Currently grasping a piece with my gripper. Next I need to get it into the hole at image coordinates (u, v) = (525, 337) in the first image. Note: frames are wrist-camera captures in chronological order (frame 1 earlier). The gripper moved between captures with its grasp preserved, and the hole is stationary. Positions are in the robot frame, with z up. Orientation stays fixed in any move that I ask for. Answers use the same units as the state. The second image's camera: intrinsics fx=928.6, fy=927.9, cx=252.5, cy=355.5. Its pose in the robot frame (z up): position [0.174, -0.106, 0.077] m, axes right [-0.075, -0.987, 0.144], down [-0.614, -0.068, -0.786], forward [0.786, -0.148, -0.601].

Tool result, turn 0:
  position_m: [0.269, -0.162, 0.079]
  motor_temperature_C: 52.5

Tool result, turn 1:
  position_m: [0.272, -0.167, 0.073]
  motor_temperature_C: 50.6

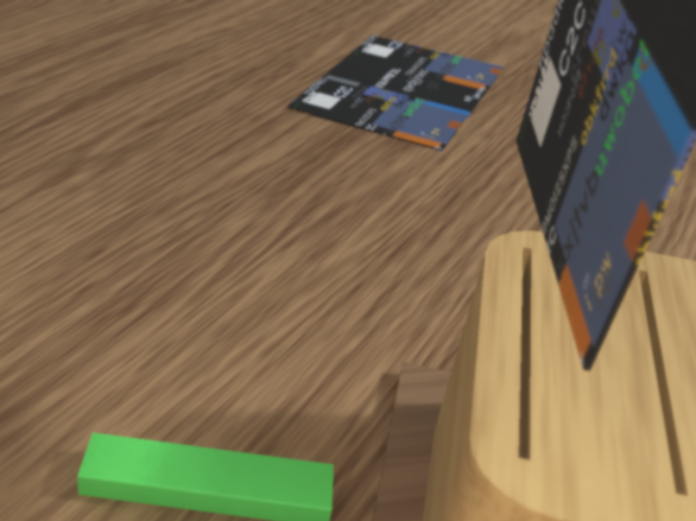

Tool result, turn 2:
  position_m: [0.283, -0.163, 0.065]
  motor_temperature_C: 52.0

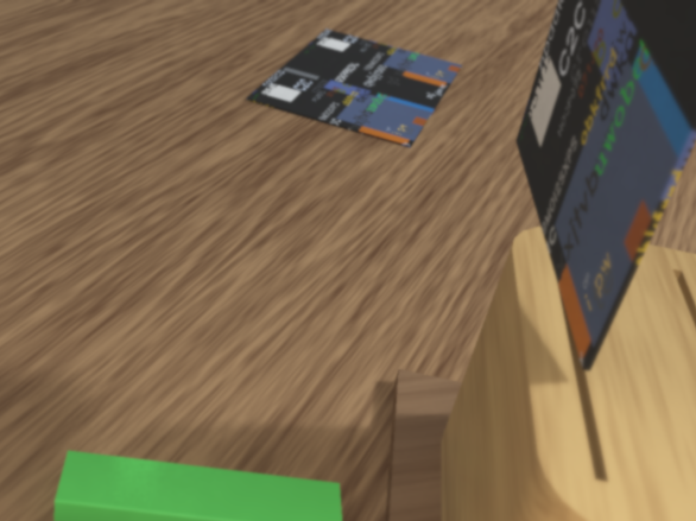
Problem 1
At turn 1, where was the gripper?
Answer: [0.272, -0.167, 0.073]
